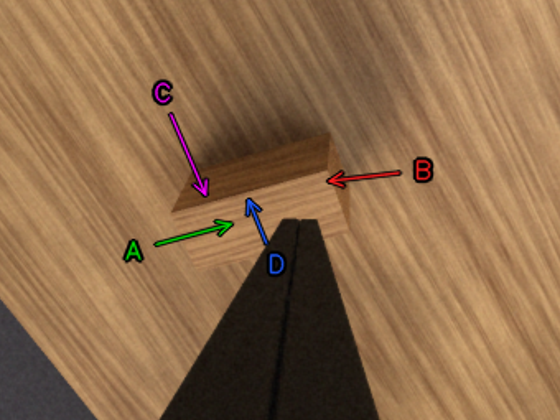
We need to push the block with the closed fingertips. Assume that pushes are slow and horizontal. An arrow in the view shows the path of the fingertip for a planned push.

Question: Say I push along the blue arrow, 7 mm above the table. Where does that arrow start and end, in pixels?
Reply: From (266, 243) to (248, 200)

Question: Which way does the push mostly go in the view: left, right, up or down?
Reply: up

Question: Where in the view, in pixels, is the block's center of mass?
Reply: (266, 199)

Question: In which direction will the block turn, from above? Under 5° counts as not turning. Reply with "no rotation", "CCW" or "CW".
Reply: CW
